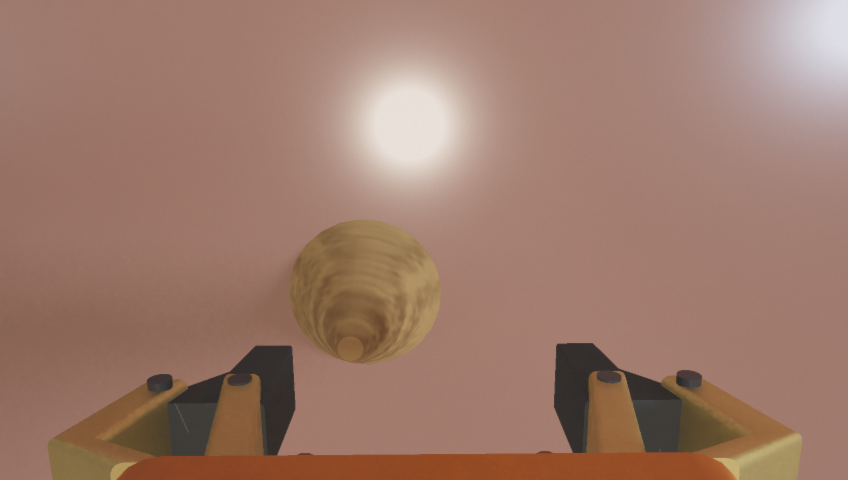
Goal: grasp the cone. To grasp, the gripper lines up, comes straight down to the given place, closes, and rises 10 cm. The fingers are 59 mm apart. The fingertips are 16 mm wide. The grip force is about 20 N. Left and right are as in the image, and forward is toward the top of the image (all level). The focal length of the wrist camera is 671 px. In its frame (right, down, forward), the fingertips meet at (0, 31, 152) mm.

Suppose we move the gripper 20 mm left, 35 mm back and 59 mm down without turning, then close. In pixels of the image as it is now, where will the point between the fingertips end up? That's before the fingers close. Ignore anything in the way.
(362, 399)

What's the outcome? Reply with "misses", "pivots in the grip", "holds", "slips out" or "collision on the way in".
misses
